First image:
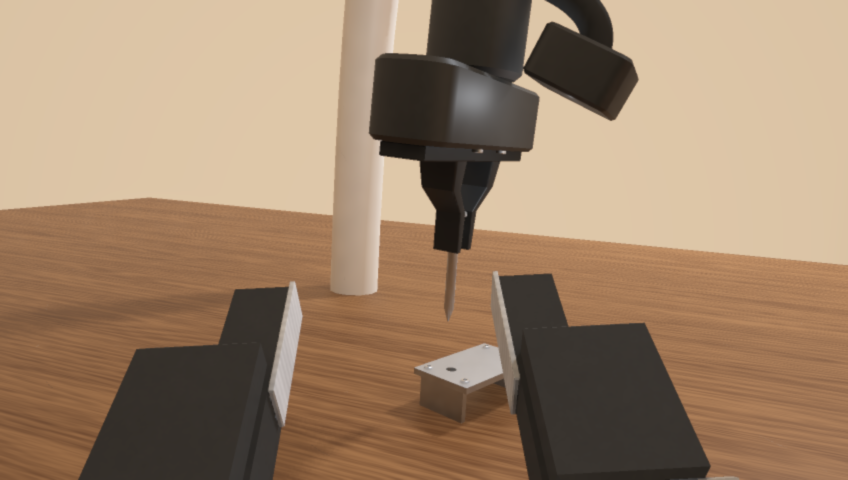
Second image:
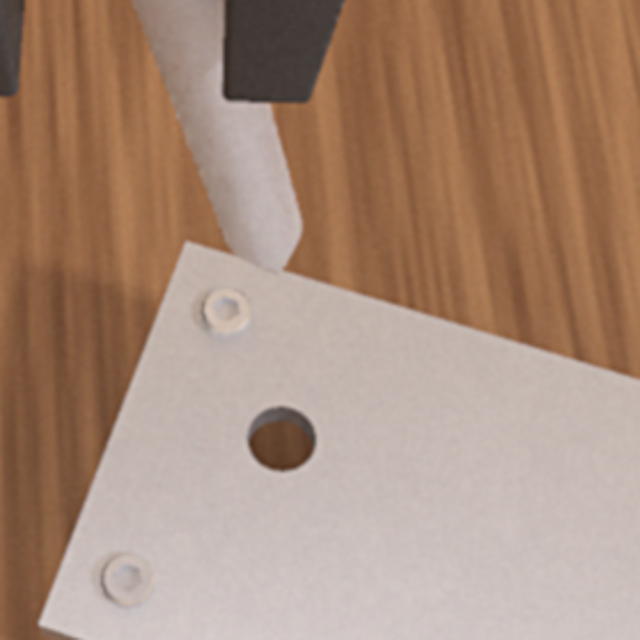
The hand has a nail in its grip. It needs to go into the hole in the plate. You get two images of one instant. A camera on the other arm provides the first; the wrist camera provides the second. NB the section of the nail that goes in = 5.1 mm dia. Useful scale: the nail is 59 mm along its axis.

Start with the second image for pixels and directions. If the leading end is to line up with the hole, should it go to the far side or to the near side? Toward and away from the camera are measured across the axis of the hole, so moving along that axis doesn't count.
Near side
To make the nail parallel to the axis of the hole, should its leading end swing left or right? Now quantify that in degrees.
Left, 8.6 deg
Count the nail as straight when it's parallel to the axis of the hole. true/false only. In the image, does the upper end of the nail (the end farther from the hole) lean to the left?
true
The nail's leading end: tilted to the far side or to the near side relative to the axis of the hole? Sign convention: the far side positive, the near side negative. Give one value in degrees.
5.1
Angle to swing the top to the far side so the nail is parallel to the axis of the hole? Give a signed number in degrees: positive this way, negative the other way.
5.1
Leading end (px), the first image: (447, 321)
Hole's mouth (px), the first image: (451, 369)
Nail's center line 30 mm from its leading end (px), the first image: (451, 267)
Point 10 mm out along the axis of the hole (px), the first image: (452, 351)
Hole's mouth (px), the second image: (281, 438)
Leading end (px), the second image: (276, 269)
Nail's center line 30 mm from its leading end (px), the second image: (210, 69)
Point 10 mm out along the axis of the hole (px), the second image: (287, 394)
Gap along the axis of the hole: 26 mm
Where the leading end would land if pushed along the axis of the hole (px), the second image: (264, 404)
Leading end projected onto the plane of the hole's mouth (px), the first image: (445, 369)
